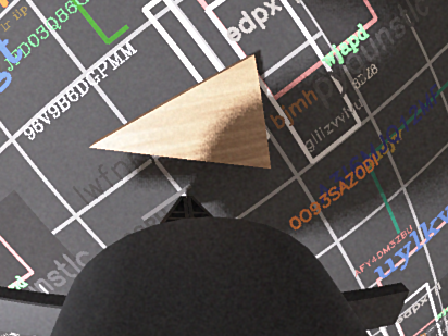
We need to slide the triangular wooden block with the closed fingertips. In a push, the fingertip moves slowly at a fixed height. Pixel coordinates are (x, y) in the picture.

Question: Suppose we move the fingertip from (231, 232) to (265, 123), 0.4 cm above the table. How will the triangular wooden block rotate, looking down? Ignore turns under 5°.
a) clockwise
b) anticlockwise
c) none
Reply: b
